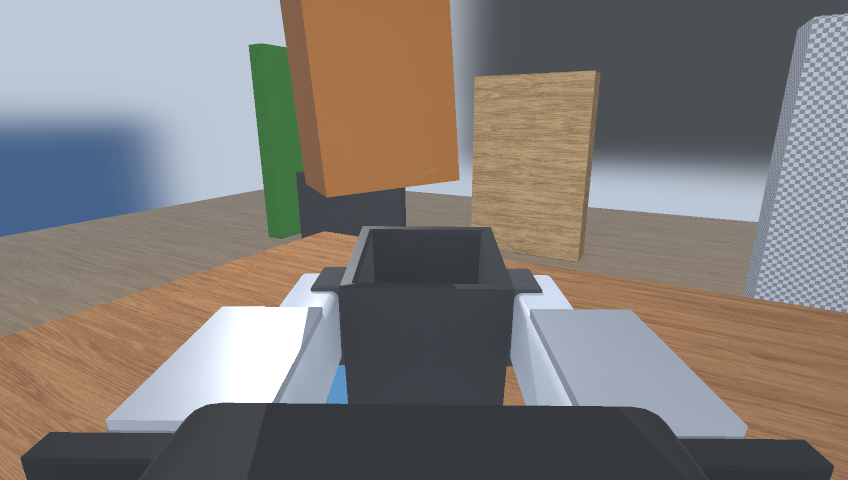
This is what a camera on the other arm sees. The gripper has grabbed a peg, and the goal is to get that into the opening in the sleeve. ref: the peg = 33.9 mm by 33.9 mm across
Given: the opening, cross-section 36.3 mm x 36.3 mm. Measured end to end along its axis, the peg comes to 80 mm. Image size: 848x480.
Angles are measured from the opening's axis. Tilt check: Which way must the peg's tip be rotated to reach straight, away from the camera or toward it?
The tip must be rotated 8° away from the camera.
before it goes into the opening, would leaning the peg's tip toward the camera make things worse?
yes
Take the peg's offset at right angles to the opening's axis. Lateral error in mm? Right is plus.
-13.8 mm
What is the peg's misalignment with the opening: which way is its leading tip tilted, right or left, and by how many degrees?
Right, 4 degrees
